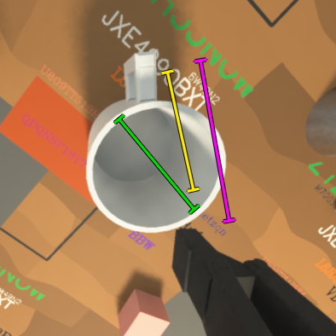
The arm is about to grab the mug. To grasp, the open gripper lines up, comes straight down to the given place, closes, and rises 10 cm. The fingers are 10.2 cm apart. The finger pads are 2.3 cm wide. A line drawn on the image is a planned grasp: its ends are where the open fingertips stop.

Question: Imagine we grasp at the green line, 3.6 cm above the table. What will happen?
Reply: A finger hits the mug on the way in.
